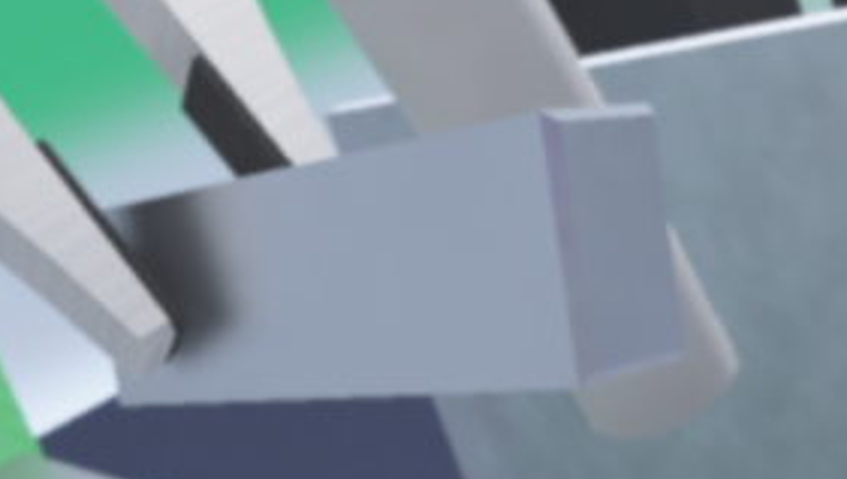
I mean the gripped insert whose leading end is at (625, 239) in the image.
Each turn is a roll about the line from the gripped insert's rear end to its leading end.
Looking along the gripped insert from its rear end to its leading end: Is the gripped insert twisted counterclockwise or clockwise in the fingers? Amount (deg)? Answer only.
counterclockwise, 22°
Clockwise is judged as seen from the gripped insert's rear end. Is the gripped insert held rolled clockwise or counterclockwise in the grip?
counterclockwise
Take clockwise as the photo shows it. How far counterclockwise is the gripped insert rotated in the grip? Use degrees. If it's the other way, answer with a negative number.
-22
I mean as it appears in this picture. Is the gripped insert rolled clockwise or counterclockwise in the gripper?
clockwise
